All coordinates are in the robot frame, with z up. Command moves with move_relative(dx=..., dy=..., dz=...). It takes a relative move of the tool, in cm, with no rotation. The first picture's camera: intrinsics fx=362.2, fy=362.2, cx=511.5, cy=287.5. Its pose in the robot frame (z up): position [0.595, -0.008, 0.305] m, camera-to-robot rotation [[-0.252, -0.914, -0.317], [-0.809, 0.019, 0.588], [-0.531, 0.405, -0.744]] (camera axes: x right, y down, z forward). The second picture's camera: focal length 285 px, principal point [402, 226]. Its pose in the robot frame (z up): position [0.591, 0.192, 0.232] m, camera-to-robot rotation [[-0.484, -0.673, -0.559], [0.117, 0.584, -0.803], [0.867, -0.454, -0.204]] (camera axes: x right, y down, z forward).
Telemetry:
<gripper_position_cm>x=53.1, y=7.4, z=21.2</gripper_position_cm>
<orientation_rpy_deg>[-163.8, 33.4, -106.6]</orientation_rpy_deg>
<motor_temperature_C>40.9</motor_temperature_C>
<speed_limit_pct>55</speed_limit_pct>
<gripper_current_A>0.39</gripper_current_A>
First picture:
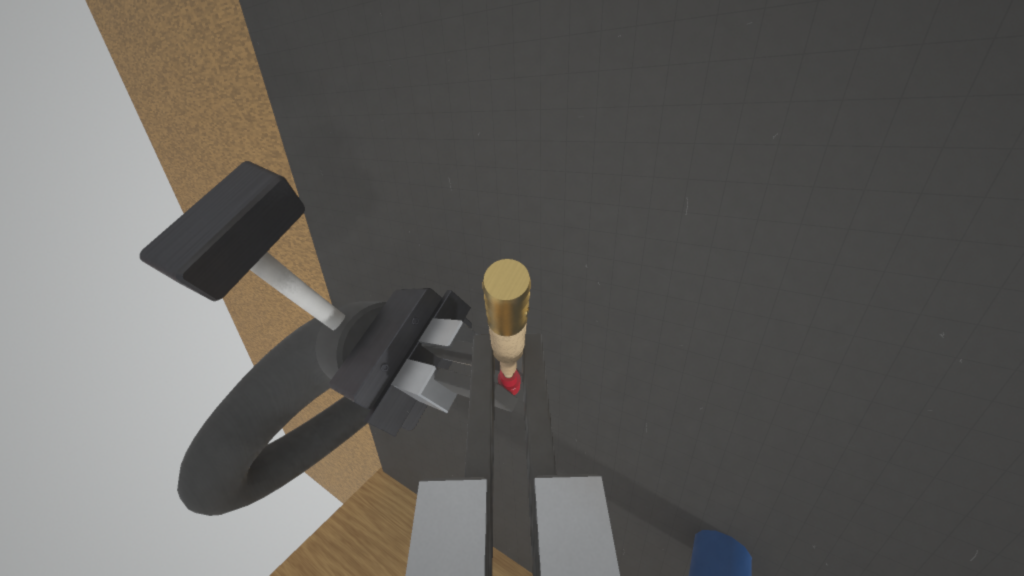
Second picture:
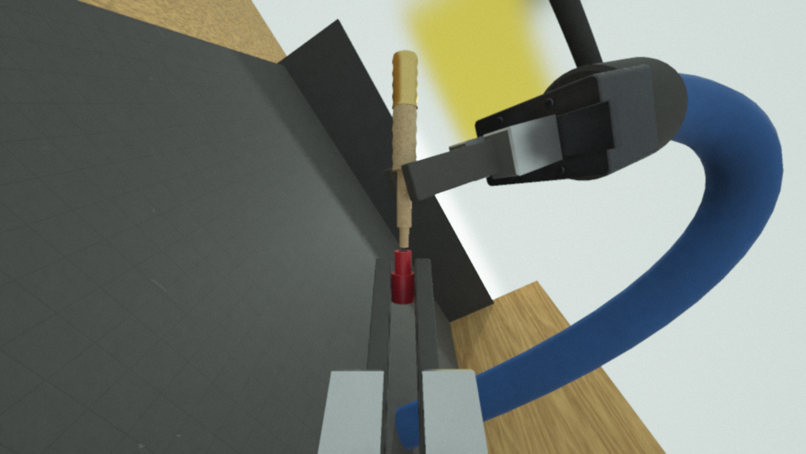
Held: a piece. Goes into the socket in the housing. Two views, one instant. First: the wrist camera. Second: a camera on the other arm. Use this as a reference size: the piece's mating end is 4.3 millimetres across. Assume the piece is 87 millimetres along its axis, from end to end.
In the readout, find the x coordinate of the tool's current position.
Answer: 53.1 cm
